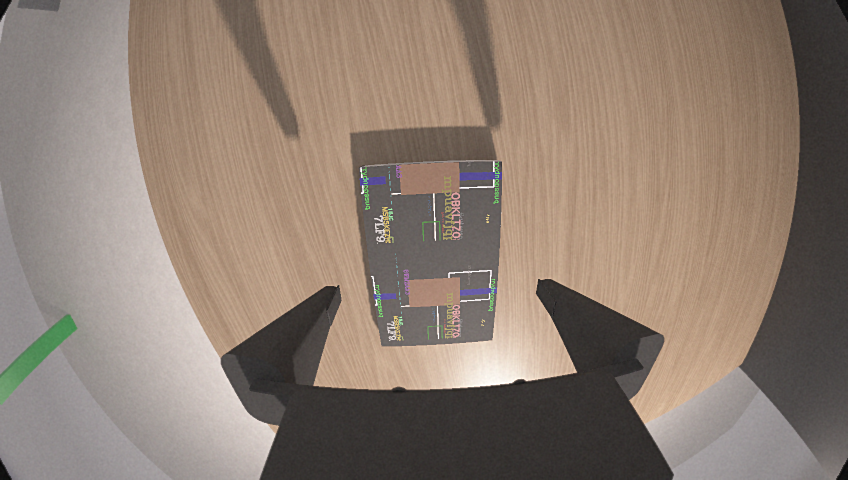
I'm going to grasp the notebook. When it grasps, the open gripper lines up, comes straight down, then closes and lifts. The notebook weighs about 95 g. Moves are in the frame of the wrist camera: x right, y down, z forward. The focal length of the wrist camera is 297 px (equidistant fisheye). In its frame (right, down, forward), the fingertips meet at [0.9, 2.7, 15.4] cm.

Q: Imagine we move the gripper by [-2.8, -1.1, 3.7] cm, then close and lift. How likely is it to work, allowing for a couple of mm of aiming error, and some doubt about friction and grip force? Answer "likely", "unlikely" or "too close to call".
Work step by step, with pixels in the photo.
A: Open fingertips: [315, 265] and [476, 262]
Their height above the table: 0.7 cm
Way in: a finger hits the notebook at [477, 258].
Answer: unlikely
